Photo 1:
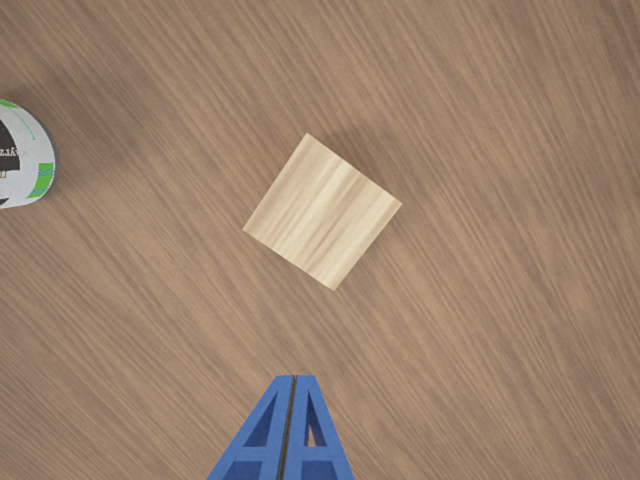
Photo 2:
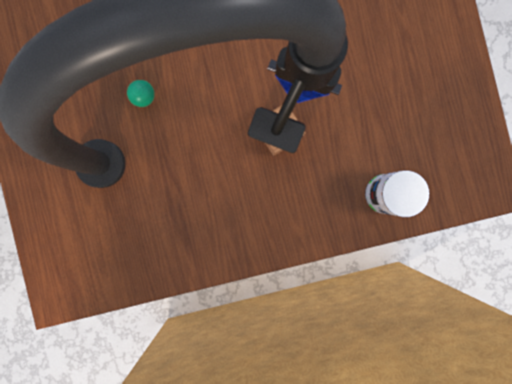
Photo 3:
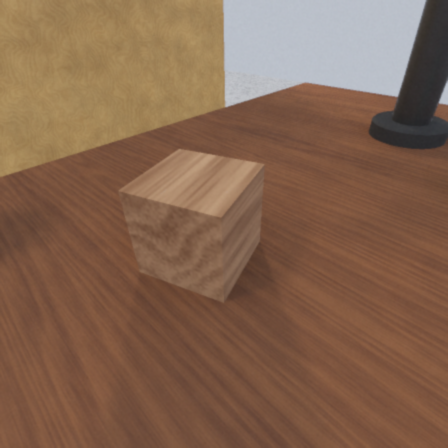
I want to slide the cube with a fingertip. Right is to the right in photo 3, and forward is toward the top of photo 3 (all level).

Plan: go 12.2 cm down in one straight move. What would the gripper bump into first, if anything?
The cube
